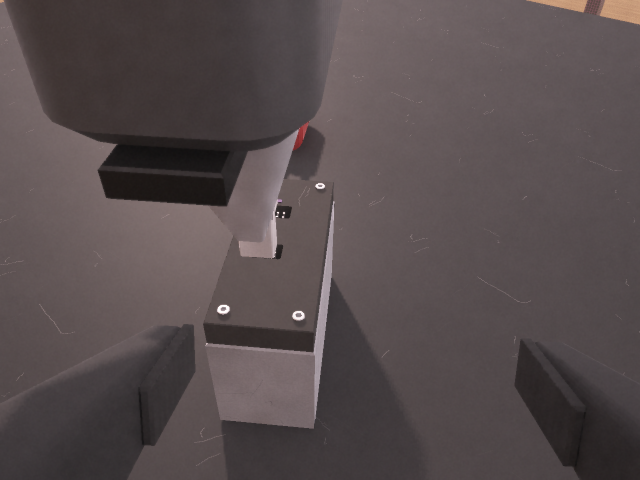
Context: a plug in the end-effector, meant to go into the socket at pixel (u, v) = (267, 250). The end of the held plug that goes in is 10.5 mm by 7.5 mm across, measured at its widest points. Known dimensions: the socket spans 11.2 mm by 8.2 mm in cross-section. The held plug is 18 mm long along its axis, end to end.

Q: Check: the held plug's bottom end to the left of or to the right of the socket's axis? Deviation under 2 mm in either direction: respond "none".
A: left
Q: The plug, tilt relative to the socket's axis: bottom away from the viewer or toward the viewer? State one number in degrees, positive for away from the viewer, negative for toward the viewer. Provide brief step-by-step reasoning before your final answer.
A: If it were straight, the plug would be seen about 49° from end-on
It's seen about 48° from end-on
Its upper end leans 49 - 48 = 1° toward the viewer, so its bottom points away from the viewer
Answer: 1
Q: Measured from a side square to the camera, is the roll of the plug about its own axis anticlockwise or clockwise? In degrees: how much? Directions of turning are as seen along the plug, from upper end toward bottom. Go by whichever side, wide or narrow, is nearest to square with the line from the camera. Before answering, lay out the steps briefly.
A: Across its bottom, its midline runs from [242, 248] to [275, 250]
Square to the camera, that would run from [242, 251] to [275, 247]
So it's rolled about 14° clockwise
Answer: clockwise, 14°
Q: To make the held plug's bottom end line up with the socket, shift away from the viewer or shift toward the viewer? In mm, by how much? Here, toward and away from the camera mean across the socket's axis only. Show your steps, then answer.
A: Bottom at [259, 249], socket at [267, 250]
Gap along the axis ≈ 20.8 mm
Pushed straight in, it lands at [262, 295]
Its miss has a component of 44.3 px toward the viewer
Scale that way ≈ 1.97 px/mm
Offset = 44.3 / 1.97 = 22.5 mm
Answer: away, 22.5 mm
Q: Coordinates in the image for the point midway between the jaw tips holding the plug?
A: [258, 214]
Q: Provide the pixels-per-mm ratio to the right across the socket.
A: 2.7
